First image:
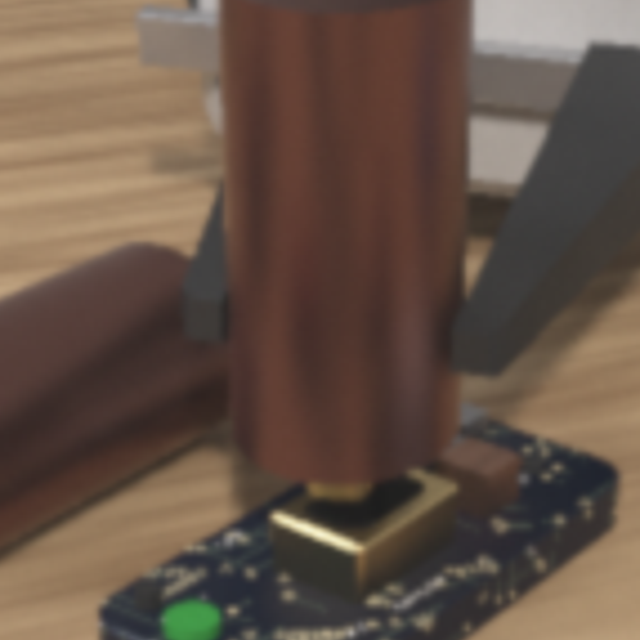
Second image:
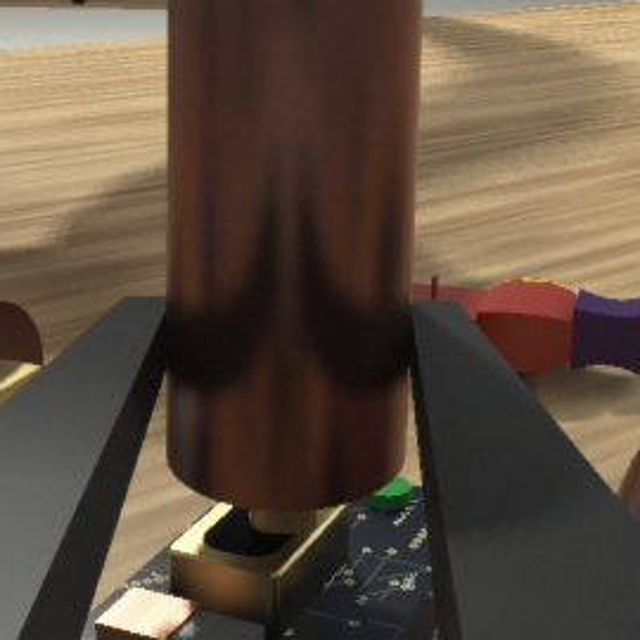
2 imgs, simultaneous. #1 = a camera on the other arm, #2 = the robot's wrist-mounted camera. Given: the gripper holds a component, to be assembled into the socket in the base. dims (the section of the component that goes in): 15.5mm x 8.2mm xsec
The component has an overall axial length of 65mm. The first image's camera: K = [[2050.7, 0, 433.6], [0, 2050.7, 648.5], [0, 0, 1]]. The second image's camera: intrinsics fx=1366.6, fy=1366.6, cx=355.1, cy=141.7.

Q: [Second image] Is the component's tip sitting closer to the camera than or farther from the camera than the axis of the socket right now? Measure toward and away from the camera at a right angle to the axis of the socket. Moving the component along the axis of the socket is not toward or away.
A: Closer

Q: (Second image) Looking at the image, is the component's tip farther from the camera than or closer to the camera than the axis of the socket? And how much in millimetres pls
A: Closer, 1 mm

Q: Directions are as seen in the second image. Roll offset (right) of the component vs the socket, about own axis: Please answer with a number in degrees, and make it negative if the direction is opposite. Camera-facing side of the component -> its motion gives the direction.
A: 22.9

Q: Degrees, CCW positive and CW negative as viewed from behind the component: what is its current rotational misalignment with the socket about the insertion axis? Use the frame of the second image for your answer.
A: 22.9°

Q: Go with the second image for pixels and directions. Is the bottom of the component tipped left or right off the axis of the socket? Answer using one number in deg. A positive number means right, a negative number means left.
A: -0.6

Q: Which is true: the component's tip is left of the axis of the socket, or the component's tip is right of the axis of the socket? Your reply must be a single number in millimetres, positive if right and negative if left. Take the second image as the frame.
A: 3

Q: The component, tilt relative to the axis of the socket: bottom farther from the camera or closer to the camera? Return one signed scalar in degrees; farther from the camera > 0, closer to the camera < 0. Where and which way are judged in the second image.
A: -0.9

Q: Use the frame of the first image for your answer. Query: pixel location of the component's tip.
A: (347, 471)

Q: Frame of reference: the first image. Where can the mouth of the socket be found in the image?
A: (365, 498)

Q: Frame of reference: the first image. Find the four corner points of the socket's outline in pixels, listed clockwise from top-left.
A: (301, 511), (375, 466), (428, 485), (356, 532)

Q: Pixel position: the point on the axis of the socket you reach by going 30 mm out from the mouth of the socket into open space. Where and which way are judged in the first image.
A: (370, 285)

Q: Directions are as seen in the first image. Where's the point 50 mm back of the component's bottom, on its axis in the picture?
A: (347, 98)

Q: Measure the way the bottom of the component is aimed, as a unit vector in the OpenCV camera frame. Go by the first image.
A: [-0.02, 0.83, 0.55]

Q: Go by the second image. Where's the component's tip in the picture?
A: (285, 505)

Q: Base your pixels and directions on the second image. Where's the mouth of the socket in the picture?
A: (262, 521)

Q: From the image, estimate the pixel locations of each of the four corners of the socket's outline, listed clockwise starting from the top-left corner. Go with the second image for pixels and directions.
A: (199, 542), (259, 488), (321, 501), (265, 557)

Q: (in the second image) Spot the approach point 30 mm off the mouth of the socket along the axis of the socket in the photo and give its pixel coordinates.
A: (264, 290)

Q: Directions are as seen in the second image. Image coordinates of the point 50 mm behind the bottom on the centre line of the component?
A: (293, 105)

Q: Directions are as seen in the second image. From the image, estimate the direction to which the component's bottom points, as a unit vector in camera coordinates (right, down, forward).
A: [-0.03, 0.98, 0.19]

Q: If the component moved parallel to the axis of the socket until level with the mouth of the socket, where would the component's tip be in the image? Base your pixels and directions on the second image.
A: (285, 526)

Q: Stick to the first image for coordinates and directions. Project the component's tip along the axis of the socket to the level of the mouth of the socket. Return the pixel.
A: (347, 490)
